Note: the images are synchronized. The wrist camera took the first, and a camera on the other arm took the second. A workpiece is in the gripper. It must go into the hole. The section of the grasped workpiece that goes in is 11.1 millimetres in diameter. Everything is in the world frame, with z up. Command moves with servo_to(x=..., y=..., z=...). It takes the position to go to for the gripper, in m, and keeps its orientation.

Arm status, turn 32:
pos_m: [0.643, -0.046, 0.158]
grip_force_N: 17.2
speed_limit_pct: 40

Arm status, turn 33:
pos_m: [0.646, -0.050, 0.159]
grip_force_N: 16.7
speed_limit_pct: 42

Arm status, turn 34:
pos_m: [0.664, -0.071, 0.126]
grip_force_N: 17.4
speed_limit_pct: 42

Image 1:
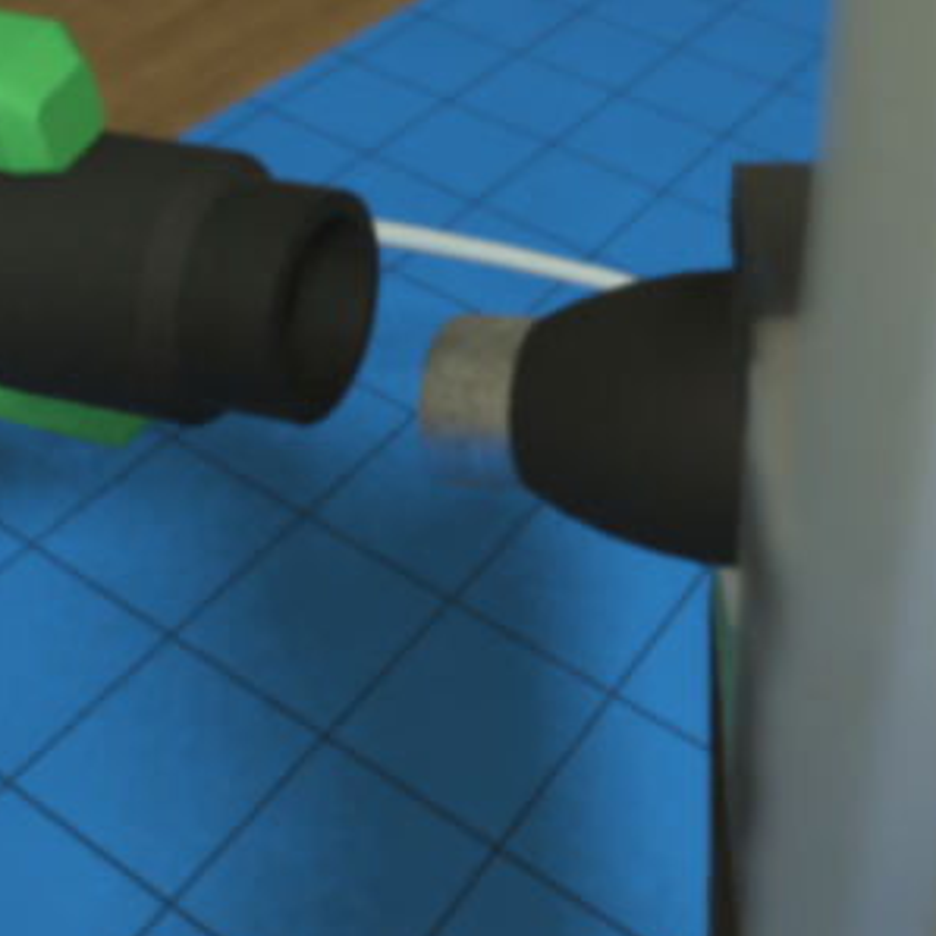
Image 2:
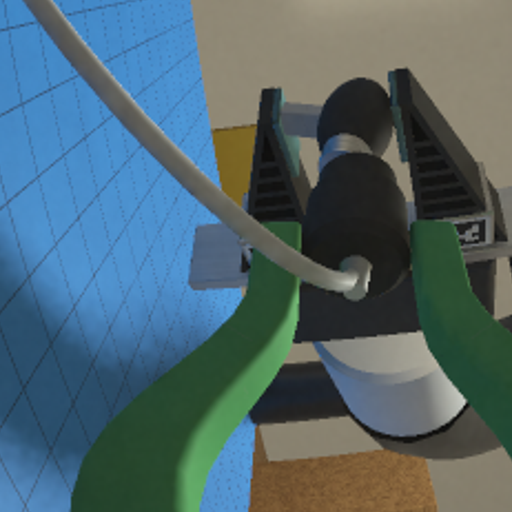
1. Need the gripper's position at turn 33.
[0.646, -0.050, 0.159]
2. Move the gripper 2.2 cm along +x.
servo_to(x=0.686, y=-0.071, z=0.126)
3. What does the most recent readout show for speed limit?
42%
